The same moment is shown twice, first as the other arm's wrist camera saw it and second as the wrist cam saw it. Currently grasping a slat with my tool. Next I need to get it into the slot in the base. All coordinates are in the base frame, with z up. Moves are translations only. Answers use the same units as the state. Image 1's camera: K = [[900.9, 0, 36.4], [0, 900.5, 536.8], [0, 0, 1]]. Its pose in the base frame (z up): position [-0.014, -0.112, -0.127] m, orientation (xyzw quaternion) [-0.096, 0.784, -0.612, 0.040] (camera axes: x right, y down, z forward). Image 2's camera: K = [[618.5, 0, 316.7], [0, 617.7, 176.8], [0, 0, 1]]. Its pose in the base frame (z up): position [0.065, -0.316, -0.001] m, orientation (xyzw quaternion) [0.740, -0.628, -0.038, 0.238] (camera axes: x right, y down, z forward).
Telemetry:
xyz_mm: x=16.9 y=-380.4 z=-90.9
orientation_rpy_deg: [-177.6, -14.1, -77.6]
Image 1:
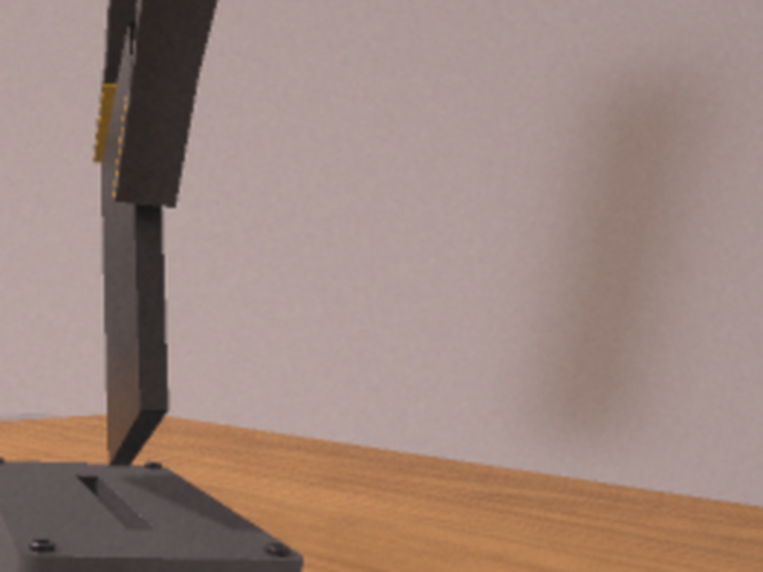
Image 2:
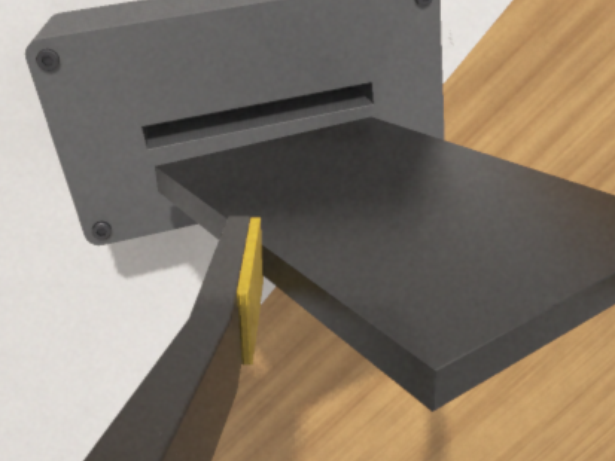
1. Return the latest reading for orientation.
[-177.6, -14.1, -77.6]
